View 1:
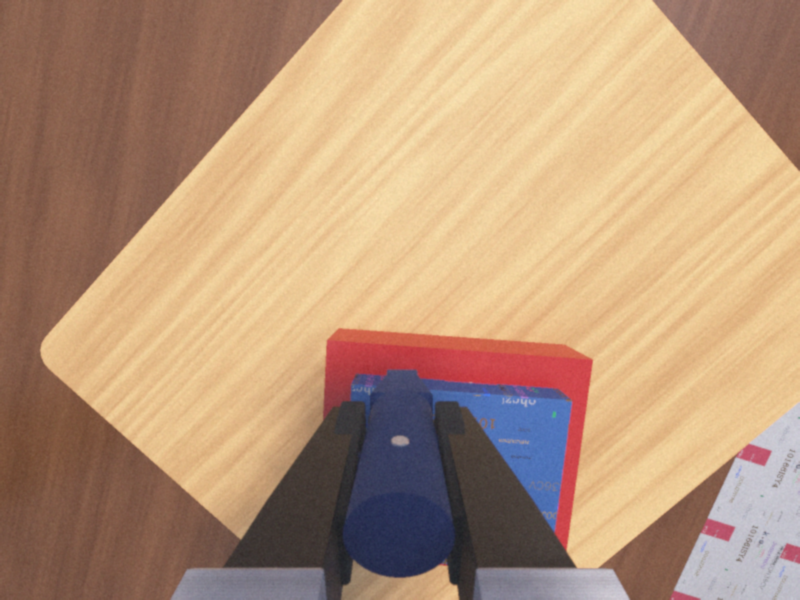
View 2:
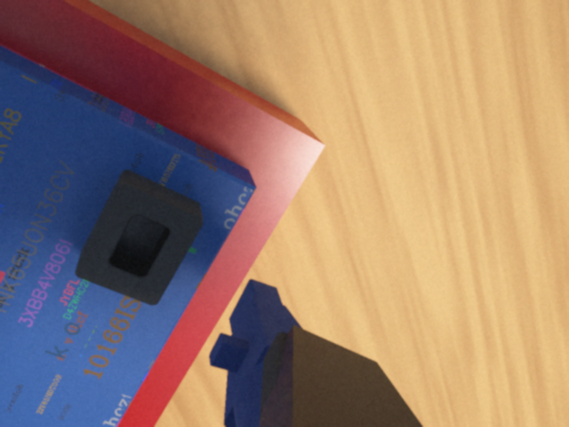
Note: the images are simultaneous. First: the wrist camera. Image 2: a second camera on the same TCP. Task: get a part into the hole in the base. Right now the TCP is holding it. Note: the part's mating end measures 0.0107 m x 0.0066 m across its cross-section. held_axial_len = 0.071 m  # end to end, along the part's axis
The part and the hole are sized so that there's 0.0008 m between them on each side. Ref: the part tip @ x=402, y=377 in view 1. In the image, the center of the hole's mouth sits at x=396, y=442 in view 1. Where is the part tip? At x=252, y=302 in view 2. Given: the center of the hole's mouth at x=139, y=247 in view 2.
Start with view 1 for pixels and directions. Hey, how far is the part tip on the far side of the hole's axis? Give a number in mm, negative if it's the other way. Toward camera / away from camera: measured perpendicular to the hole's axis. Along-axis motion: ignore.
-25.8

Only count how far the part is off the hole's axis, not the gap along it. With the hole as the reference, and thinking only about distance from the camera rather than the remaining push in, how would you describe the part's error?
Closer to the camera than the target

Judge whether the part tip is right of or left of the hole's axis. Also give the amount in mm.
1.0 mm right

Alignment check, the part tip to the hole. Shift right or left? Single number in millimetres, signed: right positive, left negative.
-1.0

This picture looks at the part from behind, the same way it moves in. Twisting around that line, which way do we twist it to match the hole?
Clockwise.

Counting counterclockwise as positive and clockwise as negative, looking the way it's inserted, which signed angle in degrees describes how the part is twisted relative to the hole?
4°

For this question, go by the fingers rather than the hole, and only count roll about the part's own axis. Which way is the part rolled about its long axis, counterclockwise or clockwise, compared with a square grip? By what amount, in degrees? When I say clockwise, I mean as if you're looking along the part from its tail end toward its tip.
0 degrees

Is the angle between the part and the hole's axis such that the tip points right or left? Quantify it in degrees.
0 degrees
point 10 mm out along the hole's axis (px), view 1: x=395, y=457
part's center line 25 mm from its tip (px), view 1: x=401, y=407
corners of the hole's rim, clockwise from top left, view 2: x=134, y=213, x=172, y=230, x=144, y=279, x=106, y=264
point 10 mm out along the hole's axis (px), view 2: x=137, y=271
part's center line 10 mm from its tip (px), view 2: x=259, y=329
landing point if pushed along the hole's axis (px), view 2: x=250, y=296
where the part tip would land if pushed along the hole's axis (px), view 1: x=402, y=375

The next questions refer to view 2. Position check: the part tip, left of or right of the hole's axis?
right
